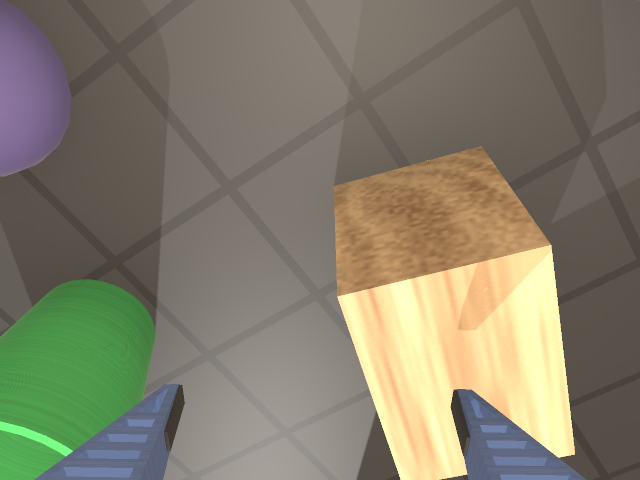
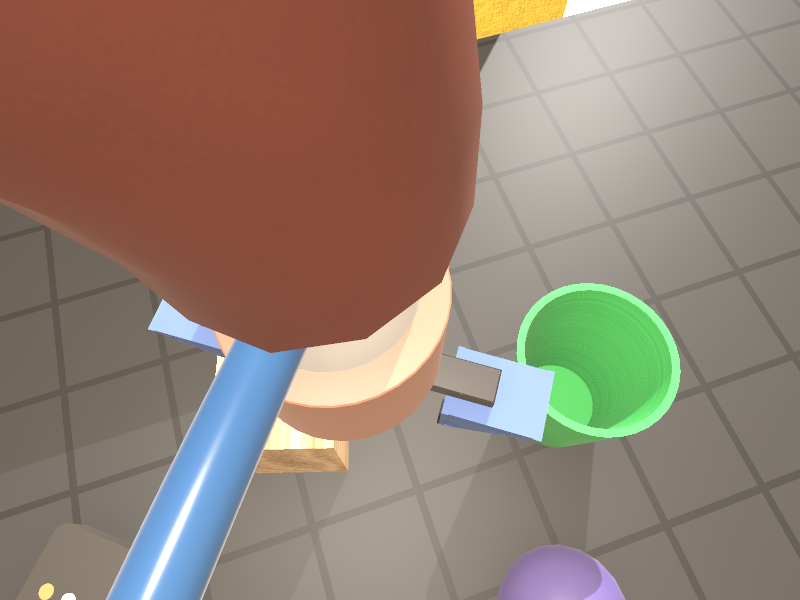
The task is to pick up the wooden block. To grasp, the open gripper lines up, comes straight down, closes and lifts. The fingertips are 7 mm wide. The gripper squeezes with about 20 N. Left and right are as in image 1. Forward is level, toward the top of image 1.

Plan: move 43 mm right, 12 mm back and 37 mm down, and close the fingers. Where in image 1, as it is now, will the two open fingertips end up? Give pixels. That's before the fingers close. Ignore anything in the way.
(340, 338) and (554, 342)

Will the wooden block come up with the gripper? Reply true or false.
true

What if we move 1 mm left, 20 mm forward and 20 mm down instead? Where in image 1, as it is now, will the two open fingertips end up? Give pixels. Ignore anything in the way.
(187, 288) and (442, 292)

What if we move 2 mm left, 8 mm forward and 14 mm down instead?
(183, 336) and (436, 340)

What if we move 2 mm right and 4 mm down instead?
(192, 384) and (455, 388)

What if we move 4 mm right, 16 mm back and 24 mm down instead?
(219, 374) and (443, 377)

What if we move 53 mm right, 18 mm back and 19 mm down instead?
(375, 392) and (605, 396)

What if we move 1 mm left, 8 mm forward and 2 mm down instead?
(177, 365) and (448, 370)
